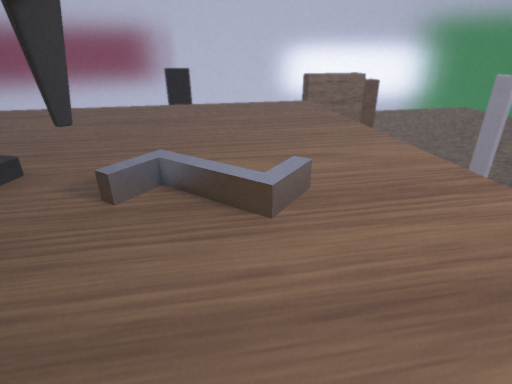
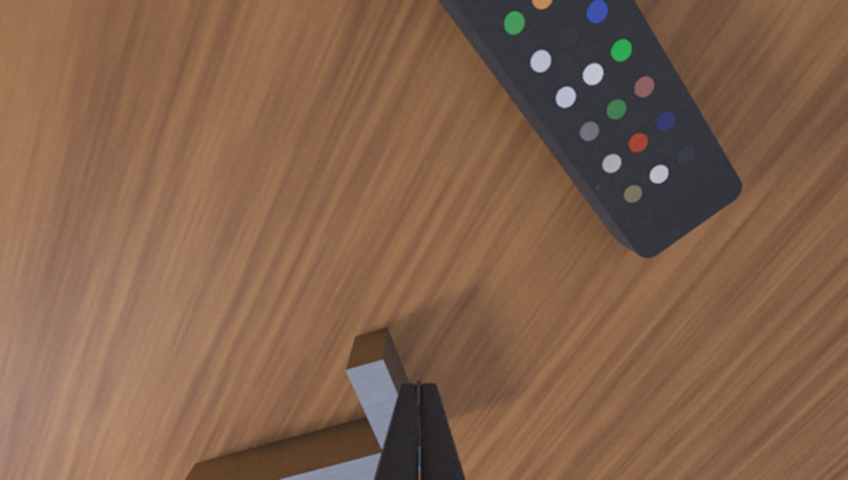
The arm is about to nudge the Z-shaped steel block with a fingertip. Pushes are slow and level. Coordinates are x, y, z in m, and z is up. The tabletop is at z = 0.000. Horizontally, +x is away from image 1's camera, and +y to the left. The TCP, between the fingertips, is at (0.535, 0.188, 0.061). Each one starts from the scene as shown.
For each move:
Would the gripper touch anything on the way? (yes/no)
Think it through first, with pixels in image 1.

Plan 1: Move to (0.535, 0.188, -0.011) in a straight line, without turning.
Path of the gripper's tip: (63, 125) to (85, 209)
Height above the table: 0.061 m to -0.011 m
After 0.061 m, a finger hits the table at (75, 199).
Answer: yes

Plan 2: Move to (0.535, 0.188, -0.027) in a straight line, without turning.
Path of the gripper's tip: (63, 125) to (90, 226)
Height above the table: 0.061 m to -0.027 m
After 0.061 m, a finger hits the table at (75, 199).
Answer: yes
